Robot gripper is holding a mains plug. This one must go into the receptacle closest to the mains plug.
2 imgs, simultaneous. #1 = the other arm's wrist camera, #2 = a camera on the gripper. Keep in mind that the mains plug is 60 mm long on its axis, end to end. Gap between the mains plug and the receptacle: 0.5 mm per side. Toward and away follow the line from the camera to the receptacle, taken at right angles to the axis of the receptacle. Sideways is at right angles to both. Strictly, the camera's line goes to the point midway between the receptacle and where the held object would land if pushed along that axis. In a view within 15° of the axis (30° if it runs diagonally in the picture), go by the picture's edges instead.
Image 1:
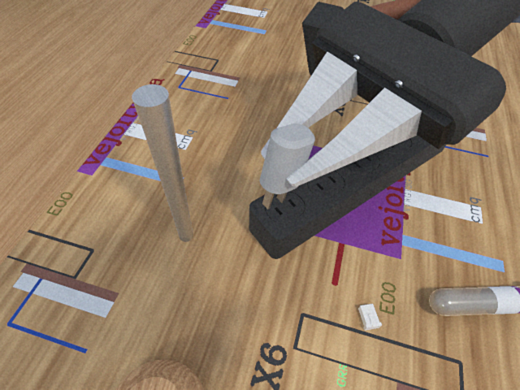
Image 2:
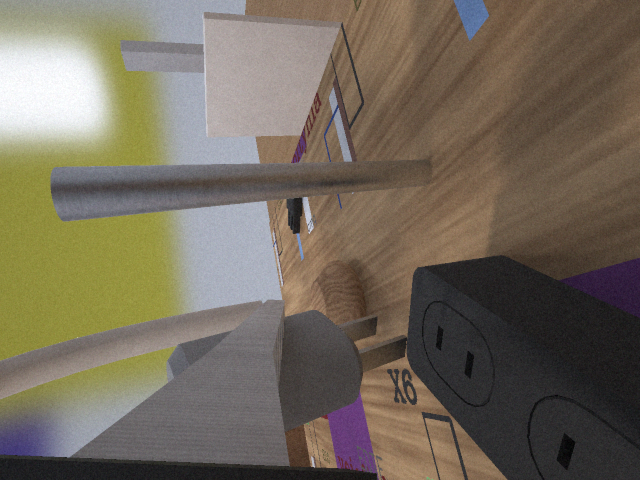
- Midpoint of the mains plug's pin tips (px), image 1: (273, 203)
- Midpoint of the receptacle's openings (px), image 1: (285, 207)
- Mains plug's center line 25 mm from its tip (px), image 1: (281, 176)
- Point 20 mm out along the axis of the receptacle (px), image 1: (288, 190)
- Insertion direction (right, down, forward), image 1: [-0.04, 0.60, 0.80]
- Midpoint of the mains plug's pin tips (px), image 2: (389, 334)
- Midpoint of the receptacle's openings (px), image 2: (453, 350)
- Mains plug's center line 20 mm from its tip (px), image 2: (332, 353)
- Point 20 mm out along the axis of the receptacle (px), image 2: (388, 366)
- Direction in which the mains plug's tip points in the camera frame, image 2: [0.86, -0.13, 0.50]
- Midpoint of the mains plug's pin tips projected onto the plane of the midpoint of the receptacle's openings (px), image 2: (428, 326)
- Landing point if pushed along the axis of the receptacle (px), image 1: (271, 214)
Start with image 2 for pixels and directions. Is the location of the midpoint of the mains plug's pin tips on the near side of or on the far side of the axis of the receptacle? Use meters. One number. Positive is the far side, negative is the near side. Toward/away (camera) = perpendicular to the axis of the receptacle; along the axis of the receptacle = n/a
0.0088
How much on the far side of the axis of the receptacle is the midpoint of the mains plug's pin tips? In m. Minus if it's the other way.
0.0088
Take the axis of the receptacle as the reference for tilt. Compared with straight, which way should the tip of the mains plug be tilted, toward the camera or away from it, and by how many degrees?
Toward the camera, 11°
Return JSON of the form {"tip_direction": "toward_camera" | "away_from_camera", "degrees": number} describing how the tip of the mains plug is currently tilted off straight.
{"tip_direction": "away_from_camera", "degrees": 11}
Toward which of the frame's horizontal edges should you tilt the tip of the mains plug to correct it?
Toward the bottom edge
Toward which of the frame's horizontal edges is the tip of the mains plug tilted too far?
Toward the top edge
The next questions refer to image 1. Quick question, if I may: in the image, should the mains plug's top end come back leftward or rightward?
It should come back 7° leftward.
